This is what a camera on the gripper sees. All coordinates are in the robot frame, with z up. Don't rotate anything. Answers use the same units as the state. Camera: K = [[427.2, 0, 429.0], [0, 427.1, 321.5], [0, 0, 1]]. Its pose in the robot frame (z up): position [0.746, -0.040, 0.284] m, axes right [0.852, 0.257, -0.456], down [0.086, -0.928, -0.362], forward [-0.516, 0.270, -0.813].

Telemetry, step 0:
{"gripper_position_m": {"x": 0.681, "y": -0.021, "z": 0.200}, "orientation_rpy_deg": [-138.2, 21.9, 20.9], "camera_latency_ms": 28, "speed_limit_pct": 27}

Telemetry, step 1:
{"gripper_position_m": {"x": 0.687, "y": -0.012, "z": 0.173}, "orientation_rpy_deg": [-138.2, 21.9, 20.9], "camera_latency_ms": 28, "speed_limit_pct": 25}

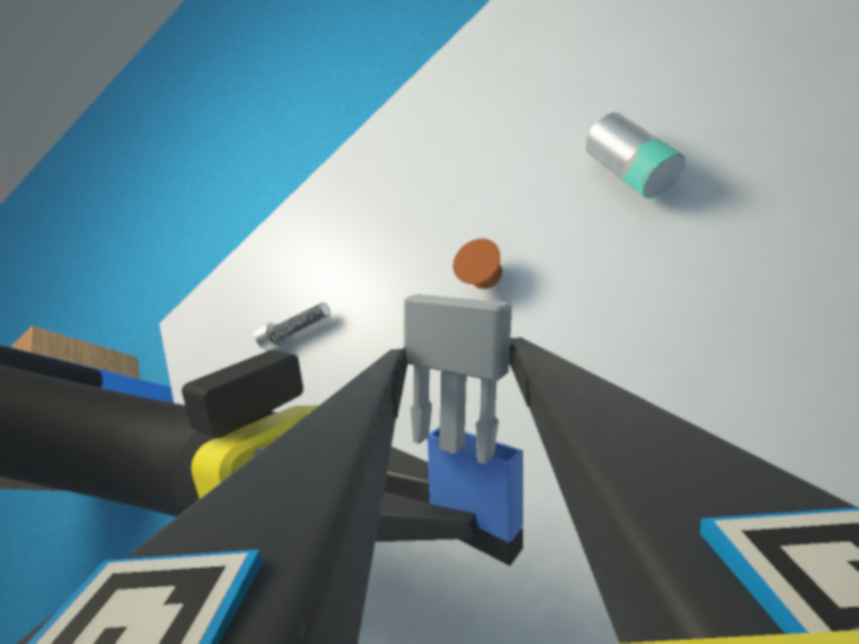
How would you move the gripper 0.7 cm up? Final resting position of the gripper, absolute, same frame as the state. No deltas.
{"x": 0.687, "y": -0.012, "z": 0.180}
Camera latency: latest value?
28 ms
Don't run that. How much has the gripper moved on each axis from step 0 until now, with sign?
{"x": 0.006, "y": 0.009, "z": -0.027}
